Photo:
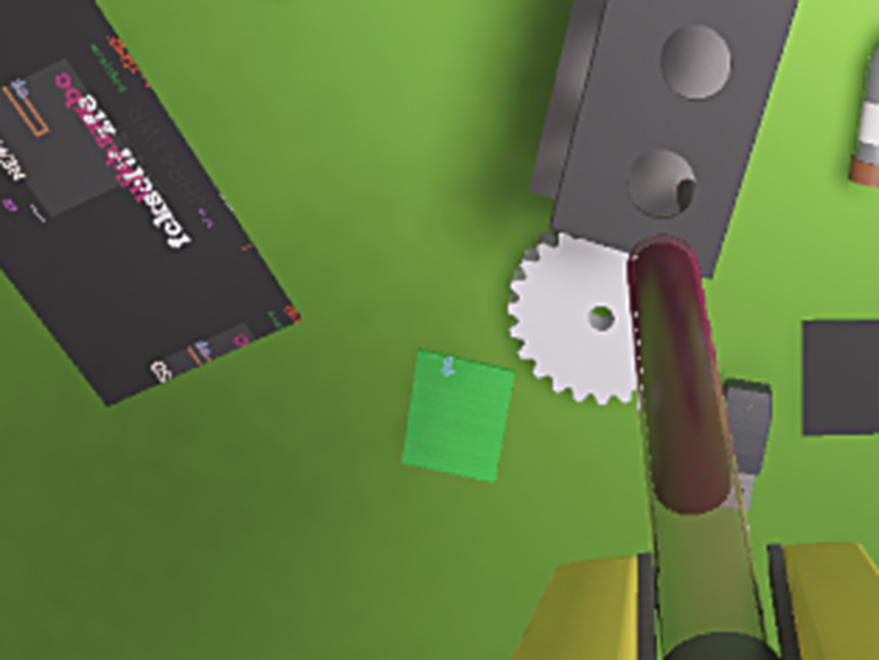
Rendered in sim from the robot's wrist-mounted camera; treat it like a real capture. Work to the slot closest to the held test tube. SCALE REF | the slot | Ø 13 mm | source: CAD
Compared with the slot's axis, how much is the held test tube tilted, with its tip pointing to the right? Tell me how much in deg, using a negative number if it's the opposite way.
-2
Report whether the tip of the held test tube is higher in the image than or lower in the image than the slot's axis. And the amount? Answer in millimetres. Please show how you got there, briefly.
Tip at (662, 267), slot at (661, 184)
Gap along the axis ≈ 79.6 mm
Pushed straight in, it lands at (658, 141)
Its miss has a component of 43.1 px toward the top of the picture
Scale that way ≈ 5.45 px/mm
Offset = 43.1 / 5.45 = 7.9 mm
=> Higher, 7.9 mm
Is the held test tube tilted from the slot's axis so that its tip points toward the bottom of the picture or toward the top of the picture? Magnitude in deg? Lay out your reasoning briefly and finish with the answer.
Tip at (662, 267)
50 mm back along its center line: (688, 458)
If it were straight, that would be at (666, 402)
The difference has a component of 59.0 px toward the bottom of the picture
At about 8.35 px/mm, that's 59.0 / 8.35 = 7.1 mm
Its tail end leans asin(7.1 / 50) = 8° that way, so its tip points toward the top of the picture
=> Up, 8°
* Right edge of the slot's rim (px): (695, 183)
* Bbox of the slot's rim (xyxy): [627, 149, 694, 218]
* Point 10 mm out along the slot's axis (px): (661, 198)
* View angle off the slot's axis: 14°
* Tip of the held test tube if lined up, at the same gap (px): (665, 321)
